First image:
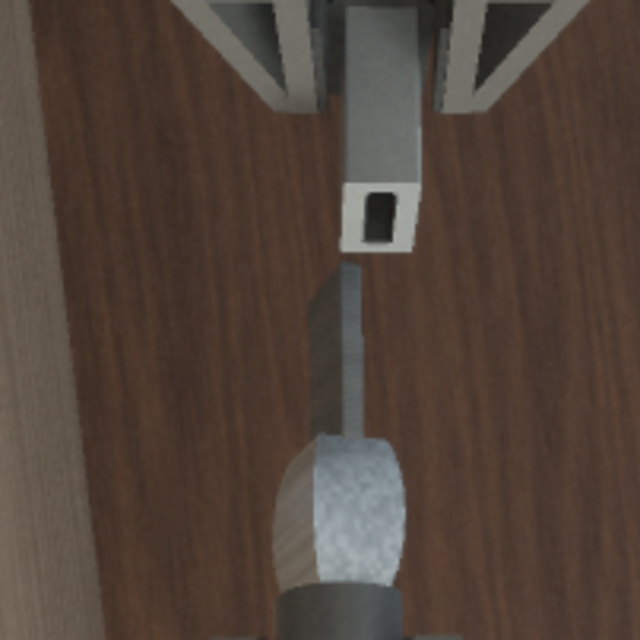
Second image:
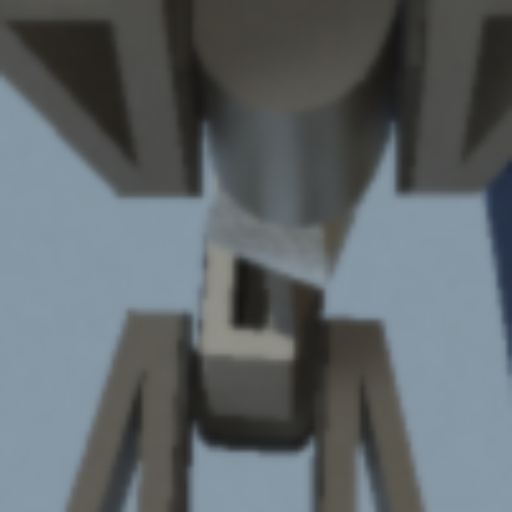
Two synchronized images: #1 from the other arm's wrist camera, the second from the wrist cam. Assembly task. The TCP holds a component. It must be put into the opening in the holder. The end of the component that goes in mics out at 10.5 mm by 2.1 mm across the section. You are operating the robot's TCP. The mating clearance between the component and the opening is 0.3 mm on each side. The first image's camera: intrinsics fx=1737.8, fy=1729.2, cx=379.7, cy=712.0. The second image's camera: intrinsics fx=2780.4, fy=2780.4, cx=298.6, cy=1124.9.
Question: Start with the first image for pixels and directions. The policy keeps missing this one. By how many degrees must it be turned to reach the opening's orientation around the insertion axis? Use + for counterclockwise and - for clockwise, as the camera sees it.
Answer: 17°

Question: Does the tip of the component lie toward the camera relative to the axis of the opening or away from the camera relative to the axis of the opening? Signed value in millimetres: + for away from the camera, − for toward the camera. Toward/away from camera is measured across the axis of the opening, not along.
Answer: -4

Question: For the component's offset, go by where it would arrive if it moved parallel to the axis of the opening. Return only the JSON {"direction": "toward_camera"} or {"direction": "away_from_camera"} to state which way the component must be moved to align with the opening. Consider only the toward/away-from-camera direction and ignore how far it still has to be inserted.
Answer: {"direction": "away_from_camera"}

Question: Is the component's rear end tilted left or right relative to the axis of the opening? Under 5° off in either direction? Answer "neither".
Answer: neither

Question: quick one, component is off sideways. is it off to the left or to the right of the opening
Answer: to the left

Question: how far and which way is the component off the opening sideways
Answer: 5 mm left

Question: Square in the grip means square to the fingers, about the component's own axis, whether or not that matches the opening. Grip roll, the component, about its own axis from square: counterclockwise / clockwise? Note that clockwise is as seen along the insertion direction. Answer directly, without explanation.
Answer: Clockwise
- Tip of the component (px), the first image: [333, 284]
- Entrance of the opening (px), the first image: [379, 219]
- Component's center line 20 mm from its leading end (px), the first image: [336, 482]
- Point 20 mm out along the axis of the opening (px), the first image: [380, 410]
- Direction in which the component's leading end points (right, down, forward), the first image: [-0.02, -0.99, 0.17]
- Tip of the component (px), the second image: [309, 272]
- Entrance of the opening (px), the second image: [254, 257]
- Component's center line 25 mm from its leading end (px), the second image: [303, 159]
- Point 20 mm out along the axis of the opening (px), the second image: [247, 167]
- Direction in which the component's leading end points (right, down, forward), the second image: [0.02, 0.00, 1.00]
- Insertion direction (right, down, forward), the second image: [0.01, 0.01, 1.00]
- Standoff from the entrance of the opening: 8 mm
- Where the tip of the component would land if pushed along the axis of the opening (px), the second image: [309, 305]
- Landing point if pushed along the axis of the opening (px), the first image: [333, 202]
